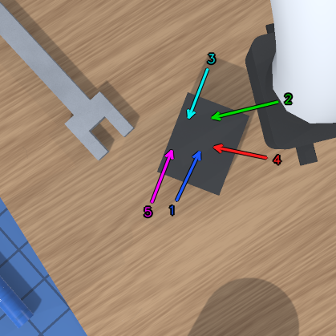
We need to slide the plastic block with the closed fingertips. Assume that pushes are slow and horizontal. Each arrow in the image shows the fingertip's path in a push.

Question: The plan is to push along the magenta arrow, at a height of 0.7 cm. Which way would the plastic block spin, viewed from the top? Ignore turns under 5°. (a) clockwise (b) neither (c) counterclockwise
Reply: a
